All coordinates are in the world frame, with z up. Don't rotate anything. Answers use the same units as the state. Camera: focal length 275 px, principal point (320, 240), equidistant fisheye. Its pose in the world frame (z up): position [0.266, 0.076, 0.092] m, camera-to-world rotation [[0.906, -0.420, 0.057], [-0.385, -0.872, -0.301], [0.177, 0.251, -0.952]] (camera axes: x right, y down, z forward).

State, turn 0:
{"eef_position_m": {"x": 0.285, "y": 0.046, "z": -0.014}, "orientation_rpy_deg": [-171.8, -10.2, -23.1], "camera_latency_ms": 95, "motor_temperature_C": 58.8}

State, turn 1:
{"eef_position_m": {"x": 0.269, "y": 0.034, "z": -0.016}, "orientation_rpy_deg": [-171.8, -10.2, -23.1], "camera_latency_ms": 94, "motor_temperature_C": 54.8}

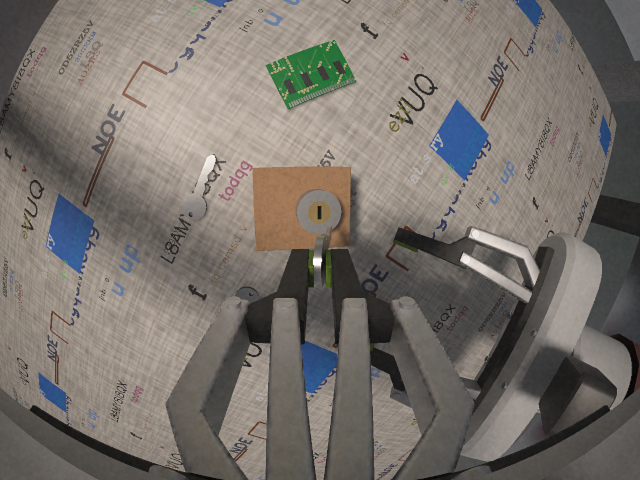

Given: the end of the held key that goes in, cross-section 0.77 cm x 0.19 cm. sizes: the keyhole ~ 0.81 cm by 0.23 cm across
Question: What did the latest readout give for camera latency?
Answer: 94 ms
